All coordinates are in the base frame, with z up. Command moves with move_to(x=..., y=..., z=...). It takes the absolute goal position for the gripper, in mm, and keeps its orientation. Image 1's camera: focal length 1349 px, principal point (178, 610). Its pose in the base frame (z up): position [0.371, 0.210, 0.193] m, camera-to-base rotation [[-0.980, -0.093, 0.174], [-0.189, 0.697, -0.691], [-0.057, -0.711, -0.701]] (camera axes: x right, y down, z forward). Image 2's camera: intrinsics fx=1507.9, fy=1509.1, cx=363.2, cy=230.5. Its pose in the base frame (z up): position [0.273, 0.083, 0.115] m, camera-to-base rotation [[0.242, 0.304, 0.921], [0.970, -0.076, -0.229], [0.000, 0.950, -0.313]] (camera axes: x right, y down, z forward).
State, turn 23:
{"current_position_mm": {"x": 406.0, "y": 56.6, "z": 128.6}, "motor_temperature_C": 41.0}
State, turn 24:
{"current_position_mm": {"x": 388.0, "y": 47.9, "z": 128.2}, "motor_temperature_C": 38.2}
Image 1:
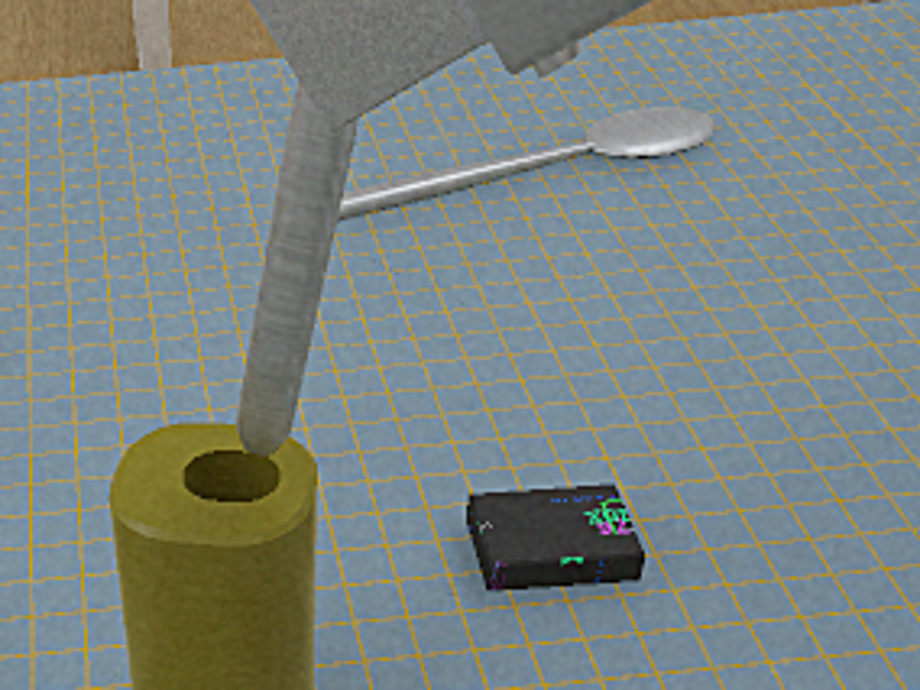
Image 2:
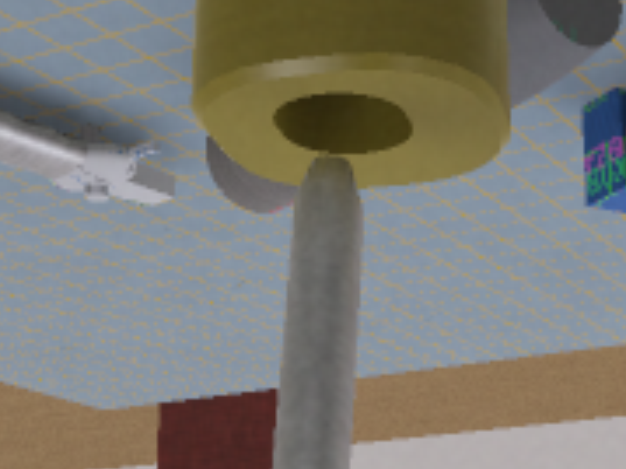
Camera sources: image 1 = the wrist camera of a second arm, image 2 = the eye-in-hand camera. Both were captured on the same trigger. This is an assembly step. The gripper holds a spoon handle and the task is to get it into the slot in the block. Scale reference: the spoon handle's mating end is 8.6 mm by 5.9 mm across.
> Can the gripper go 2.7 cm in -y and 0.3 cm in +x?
move_to(x=391.0, y=20.9, z=128.2)
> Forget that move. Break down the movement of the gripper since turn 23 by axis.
{"x": -18.0, "y": -8.7, "z": -0.4}
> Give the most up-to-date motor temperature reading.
38.2 C
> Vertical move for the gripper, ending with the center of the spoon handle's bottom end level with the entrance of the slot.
move_to(x=388.0, y=47.9, z=122.1)
